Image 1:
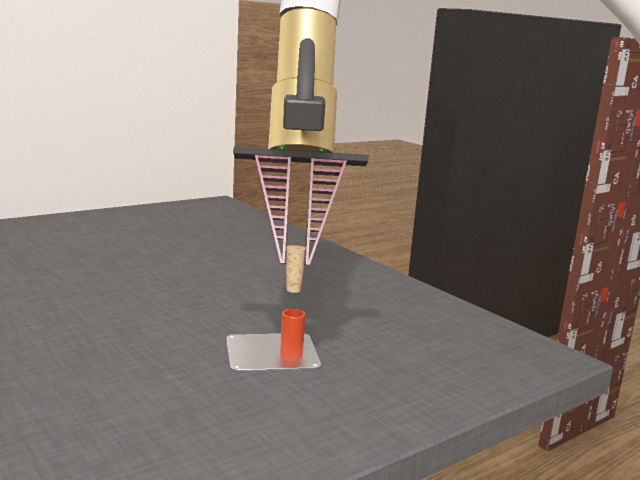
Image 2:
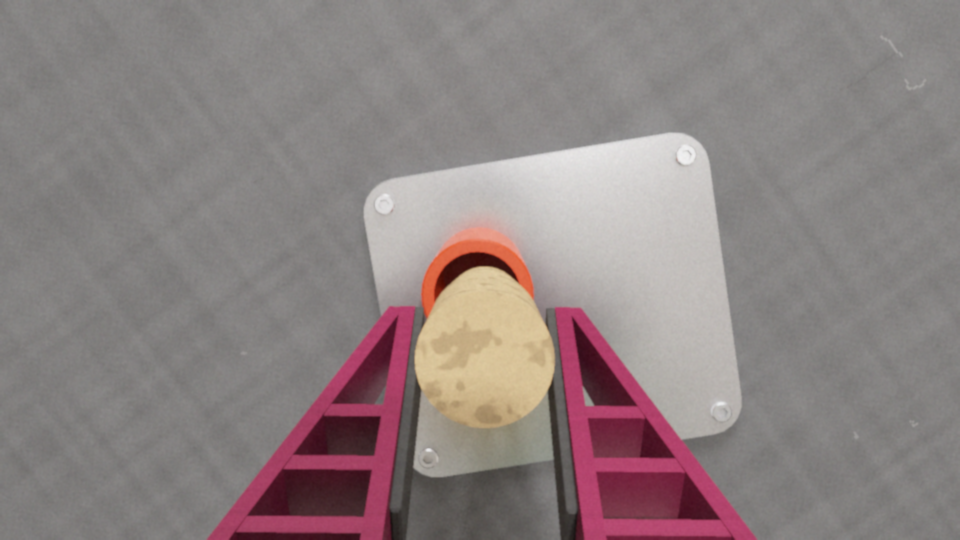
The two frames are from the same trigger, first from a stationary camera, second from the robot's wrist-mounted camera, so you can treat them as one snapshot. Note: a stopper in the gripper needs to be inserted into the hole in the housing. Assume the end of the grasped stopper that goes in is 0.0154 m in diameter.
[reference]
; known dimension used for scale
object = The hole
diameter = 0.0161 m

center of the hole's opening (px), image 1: [293, 313]
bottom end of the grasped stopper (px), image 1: [293, 290]
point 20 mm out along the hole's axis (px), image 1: [295, 292]
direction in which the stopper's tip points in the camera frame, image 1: [-0.06, 0.96, 0.26]
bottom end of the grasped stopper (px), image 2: [484, 304]
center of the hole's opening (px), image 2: [477, 295]
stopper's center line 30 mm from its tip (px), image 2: [484, 344]
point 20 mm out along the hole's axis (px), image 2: [476, 310]
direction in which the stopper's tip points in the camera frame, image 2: [0.00, -0.13, 0.99]
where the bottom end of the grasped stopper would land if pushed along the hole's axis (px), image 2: [484, 287]
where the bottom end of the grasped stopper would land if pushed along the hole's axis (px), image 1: [292, 313]

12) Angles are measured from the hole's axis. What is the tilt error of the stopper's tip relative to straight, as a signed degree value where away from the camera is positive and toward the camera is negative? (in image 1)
-2.1°

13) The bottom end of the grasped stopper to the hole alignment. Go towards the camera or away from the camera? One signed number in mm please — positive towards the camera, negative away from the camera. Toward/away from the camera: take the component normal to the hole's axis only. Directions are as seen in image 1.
-1.4

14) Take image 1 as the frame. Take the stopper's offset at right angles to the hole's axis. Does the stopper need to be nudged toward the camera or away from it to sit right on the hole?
Away from it
